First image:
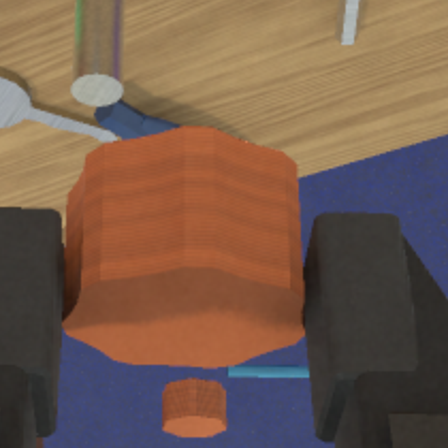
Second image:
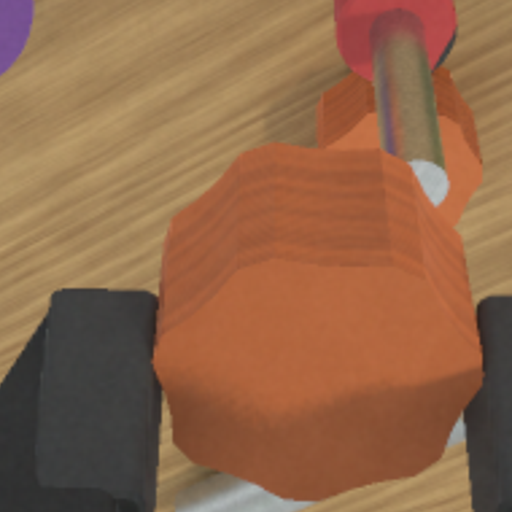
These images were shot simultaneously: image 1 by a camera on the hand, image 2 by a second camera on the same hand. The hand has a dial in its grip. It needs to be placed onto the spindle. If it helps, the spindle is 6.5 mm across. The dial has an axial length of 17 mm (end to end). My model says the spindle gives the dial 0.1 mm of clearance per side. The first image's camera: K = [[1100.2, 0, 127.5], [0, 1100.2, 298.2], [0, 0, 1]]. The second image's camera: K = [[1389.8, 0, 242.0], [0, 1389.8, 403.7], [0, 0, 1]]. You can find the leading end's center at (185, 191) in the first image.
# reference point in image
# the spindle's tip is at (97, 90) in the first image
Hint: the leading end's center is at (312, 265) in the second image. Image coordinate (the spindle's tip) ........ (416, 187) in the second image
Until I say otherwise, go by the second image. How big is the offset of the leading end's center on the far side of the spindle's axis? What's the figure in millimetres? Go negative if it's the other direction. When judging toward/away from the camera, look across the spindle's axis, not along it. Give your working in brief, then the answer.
The second image: leading end at (312, 265), spindle at (416, 187)
The first image: leading end at (185, 191), spindle at (97, 90)
Let g be the gap along the axis, d the offset away from the second image's camera, and s the offset to the right in the second image
s ≈ -10.7 mm
In the second image it looks 5.8 mm out along the axis: 0.58 g + 0.81 d + 0.05 s = 5.8
In the first image it looks 11.3 mm out along the axis: 0.8 g - 0.59 d + 0.11 s = 11.3
Solving: g = 14.0 mm, d = -2.2 mm
So: -2.2
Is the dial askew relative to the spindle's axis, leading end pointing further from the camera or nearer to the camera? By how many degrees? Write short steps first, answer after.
Leading end at (312, 265)
10 mm back along its center line: (314, 333)
If it were straight, that would be at (314, 335)
The difference has a component of 1.8 px nearer to the camera
At about 8.52 px/mm, that's 1.8 / 8.52 = 0.2 mm
Its back end leans asin(0.2 / 10) = 1° that way, so its leading end points further from the camera
So: Further, 1°
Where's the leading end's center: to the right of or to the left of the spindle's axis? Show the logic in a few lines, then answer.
Leading end at (312, 265), spindle at (416, 187)
Gap along the axis ≈ 14.0 mm
Pushed straight on, it lands at (309, 179)
Its miss has a component of 106.0 px to the left
Scale that way ≈ 9.9 px/mm
Offset = 106.0 / 9.9 = 10.7 mm
So: Left
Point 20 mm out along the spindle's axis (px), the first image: (91, 230)
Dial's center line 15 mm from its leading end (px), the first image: (185, 305)
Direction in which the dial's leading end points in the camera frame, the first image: [0.02, -0.91, 0.42]
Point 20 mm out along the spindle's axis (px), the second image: (432, 314)
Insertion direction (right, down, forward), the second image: [0.02, -0.69, 0.72]
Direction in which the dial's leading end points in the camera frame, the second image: [0.01, -0.68, 0.74]
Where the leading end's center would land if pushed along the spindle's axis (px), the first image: (184, 95)
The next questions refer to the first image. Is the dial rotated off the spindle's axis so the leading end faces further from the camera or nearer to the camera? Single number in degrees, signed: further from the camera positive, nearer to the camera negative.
-1
